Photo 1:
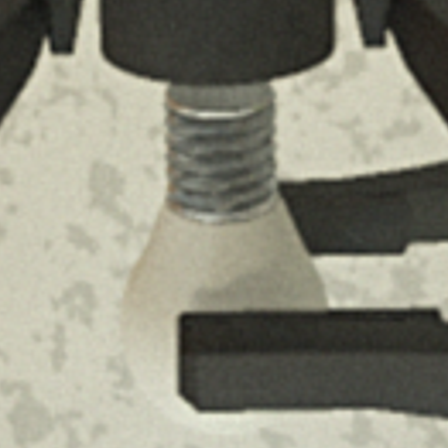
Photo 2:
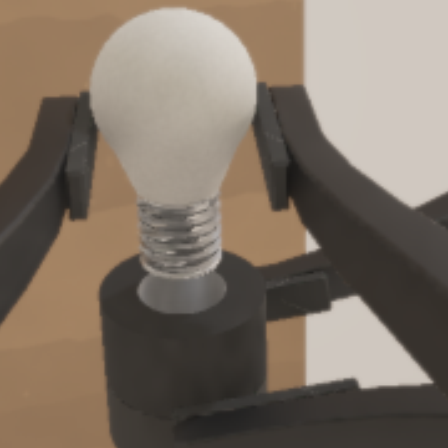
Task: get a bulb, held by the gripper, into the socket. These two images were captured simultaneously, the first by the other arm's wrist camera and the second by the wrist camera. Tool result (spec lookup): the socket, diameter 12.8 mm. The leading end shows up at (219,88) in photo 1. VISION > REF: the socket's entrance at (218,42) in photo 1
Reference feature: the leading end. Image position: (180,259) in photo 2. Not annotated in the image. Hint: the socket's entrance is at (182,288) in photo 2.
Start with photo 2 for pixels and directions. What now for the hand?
It's lined up and straight, so push it straight in.
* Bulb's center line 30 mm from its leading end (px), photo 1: (225,355)
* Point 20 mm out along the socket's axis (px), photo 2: (176,163)
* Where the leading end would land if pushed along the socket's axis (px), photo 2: (182,288)
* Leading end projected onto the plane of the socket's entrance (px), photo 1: (218,42)
